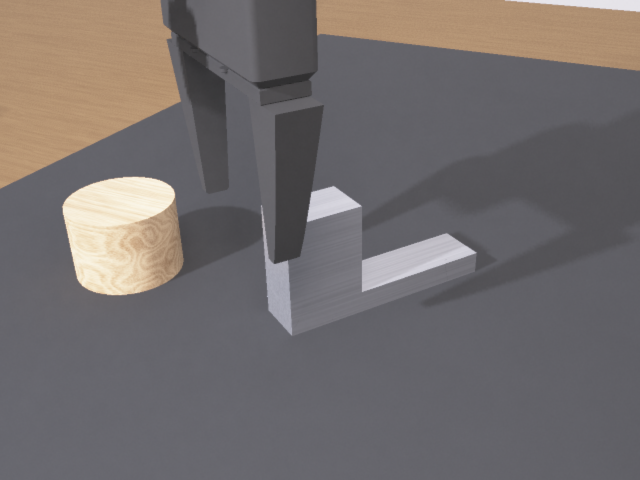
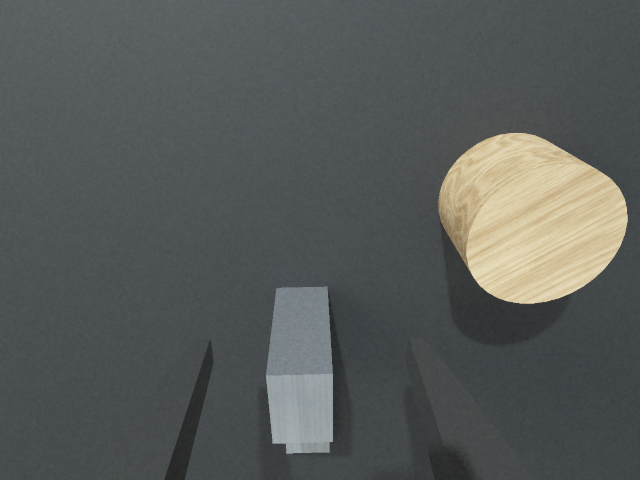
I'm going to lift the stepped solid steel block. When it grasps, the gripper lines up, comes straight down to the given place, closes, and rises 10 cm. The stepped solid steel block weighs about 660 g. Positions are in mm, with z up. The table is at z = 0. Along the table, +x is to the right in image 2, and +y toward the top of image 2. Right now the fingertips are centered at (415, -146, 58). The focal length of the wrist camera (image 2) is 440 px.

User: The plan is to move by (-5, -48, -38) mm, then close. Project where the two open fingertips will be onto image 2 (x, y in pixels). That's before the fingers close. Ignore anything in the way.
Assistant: (228, 370) and (374, 369)

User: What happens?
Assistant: It's held firmly, and lifts cleanly.
